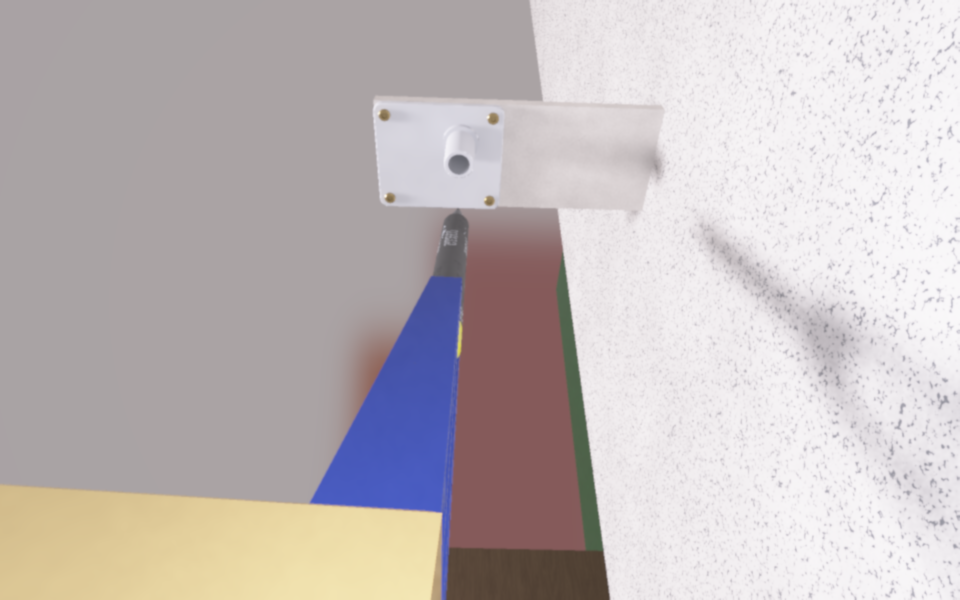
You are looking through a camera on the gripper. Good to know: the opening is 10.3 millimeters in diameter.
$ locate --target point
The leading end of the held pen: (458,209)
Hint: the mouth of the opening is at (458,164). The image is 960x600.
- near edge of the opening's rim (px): (459,154)
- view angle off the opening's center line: 24°
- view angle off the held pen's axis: 16°
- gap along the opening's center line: 45.0 mm
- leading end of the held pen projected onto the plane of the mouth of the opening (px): (461,162)
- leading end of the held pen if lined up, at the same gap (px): (455,211)
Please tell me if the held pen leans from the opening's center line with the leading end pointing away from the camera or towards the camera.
away
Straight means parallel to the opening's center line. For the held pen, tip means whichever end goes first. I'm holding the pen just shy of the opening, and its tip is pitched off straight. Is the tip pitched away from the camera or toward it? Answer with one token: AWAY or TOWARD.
AWAY
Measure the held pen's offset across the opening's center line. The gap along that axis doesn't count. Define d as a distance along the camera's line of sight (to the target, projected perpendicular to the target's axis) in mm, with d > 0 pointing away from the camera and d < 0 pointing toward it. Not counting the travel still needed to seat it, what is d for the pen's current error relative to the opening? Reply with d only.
-1.1
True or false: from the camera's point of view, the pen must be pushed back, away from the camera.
True
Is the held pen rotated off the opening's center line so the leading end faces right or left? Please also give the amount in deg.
right, 1°
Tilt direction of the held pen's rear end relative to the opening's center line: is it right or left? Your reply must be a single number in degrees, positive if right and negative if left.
-1
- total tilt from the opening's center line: 13°
